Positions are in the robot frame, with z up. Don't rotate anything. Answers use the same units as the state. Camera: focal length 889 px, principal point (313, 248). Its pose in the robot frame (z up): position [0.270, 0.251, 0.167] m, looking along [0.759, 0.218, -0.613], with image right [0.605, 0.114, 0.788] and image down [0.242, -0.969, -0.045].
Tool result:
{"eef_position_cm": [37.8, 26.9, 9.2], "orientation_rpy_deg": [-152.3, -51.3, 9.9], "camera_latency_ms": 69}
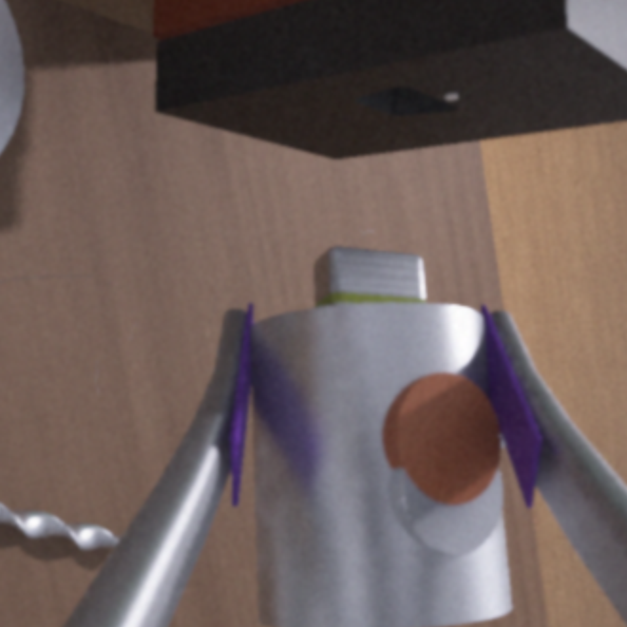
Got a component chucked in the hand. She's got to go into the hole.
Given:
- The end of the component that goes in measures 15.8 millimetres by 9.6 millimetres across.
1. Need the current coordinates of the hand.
[37.8, 26.9, 9.2]
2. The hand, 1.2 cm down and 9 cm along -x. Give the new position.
[28.8, 26.9, 8.0]
